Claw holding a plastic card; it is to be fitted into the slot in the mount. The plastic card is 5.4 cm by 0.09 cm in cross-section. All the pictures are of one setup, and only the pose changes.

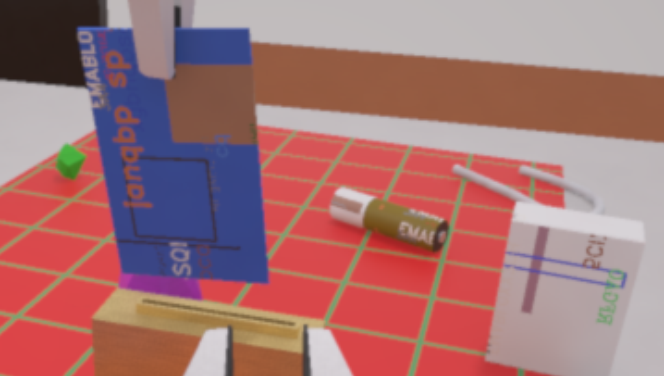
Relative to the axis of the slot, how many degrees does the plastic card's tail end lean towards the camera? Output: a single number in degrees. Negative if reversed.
+3
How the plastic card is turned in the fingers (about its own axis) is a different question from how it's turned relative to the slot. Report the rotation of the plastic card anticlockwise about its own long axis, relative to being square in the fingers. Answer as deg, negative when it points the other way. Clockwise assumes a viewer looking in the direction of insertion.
+10
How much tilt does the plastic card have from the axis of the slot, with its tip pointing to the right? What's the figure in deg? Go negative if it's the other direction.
+7
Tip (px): (194, 278)
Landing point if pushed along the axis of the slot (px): (193, 308)

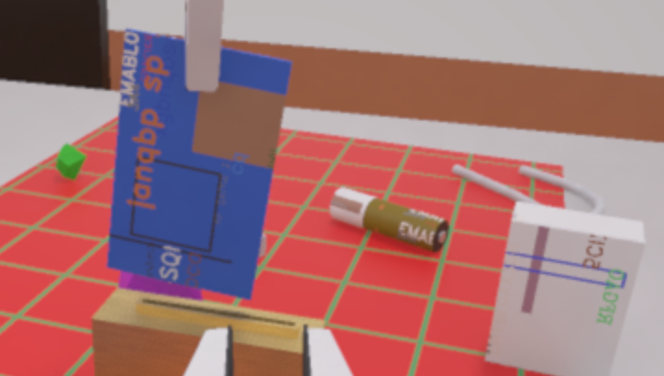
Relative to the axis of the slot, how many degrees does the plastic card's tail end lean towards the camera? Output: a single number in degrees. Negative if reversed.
+1
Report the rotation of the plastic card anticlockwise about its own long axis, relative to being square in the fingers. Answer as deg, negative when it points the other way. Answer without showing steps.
-18
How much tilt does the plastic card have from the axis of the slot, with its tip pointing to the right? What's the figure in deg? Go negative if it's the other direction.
-6
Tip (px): (178, 283)
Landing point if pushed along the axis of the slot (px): (178, 295)

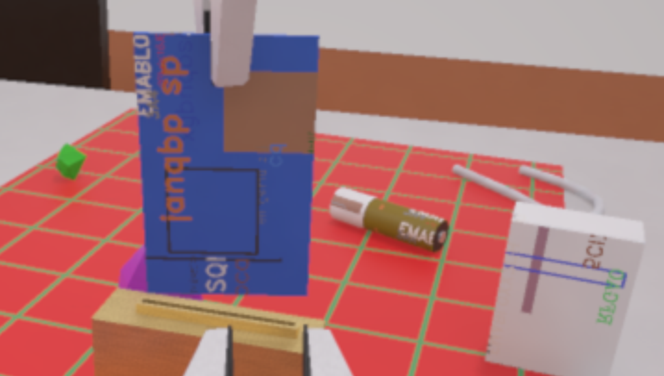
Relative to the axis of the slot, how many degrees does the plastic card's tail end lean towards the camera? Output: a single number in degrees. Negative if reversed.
0
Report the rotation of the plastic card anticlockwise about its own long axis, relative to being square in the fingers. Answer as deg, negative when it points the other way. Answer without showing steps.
-25
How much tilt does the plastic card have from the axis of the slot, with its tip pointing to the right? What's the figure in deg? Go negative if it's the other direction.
+2
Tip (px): (227, 294)
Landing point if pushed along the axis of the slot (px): (226, 324)
